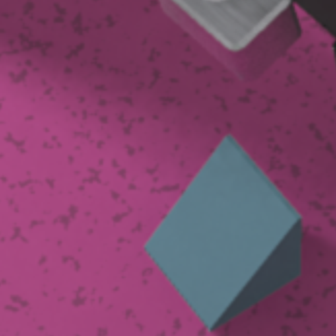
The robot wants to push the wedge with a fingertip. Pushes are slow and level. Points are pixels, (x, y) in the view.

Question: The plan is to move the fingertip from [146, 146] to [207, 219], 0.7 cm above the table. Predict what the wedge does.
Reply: It slides along with almost no turn.
